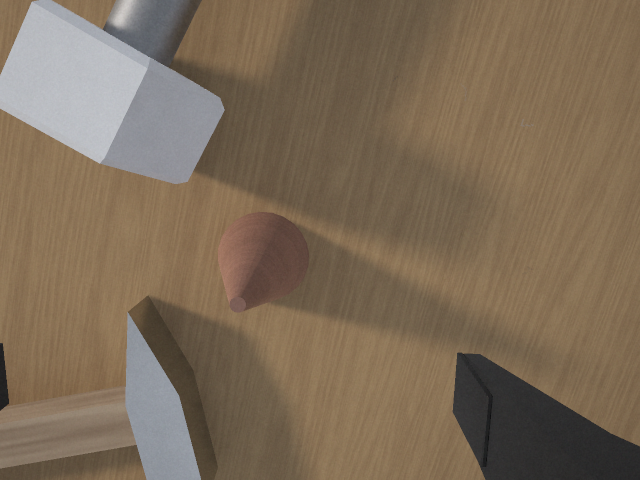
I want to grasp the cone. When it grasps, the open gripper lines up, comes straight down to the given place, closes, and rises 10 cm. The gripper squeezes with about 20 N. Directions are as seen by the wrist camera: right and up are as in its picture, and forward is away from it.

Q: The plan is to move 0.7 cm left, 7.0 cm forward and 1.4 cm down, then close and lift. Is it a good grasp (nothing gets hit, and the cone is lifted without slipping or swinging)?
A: No.
